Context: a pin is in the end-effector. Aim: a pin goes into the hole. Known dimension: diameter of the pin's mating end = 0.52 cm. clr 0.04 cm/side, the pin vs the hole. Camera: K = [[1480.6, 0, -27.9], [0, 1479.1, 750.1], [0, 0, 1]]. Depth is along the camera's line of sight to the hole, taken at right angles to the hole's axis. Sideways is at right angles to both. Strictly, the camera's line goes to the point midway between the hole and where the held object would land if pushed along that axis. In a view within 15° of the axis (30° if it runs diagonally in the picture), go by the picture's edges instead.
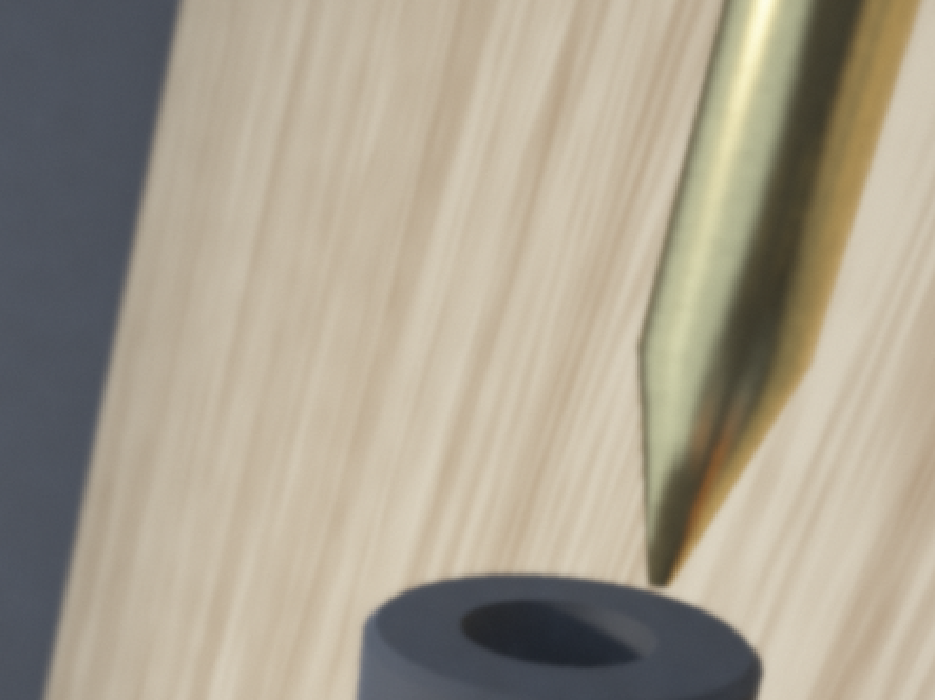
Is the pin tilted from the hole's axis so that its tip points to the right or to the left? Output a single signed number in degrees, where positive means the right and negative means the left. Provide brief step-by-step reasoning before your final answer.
Tip at x=658, y=584
10 mm back along its center line: x=741, y=286
If it were straight, that would be at x=713, y=286
The difference has a component of 28.0 px to the right
At about 34.82 px/mm, that's 28.0 / 34.82 = 0.8 mm
Its rear end leans asin(0.8 / 10) = 5° that way, so its tip points to the left
Final answer: -5
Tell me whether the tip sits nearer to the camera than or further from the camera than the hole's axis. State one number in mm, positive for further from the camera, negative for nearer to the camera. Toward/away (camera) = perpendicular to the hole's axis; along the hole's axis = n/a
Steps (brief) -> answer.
Tip at x=658, y=584, hole at x=556, y=631
Gap along the axis ≈ 0.2 mm
Pushed straight in, it lands at x=657, y=589
Its miss has a component of 53.3 px further from the camera
Scale that way ≈ 10.11 px/mm
Offset = 53.3 / 10.11 = 5.3 mm
Final answer: 5.3
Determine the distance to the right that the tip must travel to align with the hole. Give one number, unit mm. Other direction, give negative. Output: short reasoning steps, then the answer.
Tip at x=658, y=584, hole at x=556, y=631
Gap along the axis ≈ 0.2 mm
Pushed straight in, it lands at x=657, y=589
Its miss has a component of 92.8 px to the right
Scale that way ≈ 32.15 px/mm
Offset = 92.8 / 32.15 = 2.9 mm
Final answer: -2.9
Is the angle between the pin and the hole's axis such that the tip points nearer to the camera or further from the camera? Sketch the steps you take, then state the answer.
Tip at x=658, y=584
10 mm back along its center line: x=741, y=286
If it were straight, that would be at x=713, y=286
The difference has a component of 2.7 px further from the camera
At about 4.97 px/mm, that's 2.7 / 4.97 = 0.5 mm
Its rear end leans asin(0.5 / 10) = 3° that way, so its tip points nearer to the camera
Final answer: nearer
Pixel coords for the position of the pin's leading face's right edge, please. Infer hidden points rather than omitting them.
x=670, y=587
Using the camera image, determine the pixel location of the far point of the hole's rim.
x=564, y=601
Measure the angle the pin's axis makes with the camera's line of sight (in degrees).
75 deg
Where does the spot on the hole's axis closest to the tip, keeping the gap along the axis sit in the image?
x=557, y=627
